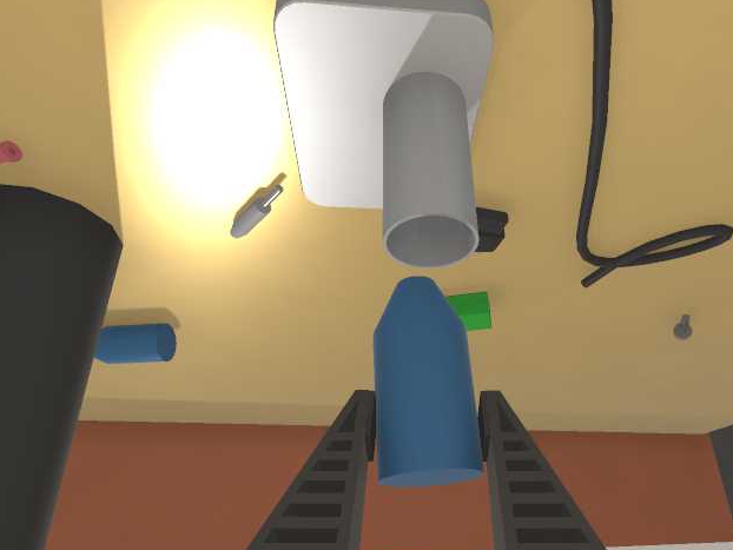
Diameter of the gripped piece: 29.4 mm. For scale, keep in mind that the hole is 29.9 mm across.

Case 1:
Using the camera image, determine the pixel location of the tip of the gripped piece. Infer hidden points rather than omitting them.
[415, 286]

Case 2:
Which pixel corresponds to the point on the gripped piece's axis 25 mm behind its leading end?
[421, 356]

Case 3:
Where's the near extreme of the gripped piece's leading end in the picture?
[415, 276]

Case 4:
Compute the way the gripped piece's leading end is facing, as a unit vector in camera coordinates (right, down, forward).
[-0.08, -0.90, 0.42]

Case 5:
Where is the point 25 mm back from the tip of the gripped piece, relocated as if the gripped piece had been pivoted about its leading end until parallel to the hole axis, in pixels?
[418, 357]

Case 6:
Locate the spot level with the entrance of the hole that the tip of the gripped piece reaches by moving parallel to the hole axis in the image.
[414, 247]

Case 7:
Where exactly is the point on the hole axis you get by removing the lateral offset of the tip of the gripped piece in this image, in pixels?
[432, 282]

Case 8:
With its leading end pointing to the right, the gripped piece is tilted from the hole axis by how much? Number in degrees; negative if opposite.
-2.5

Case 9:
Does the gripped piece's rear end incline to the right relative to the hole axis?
Yes

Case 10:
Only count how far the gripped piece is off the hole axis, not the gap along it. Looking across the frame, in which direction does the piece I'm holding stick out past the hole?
To the left.

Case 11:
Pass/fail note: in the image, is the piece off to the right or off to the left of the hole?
Off to the left

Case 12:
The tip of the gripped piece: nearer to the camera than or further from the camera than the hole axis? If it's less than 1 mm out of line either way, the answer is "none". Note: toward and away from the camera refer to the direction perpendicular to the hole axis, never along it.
Further

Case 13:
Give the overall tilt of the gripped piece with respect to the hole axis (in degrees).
2.5
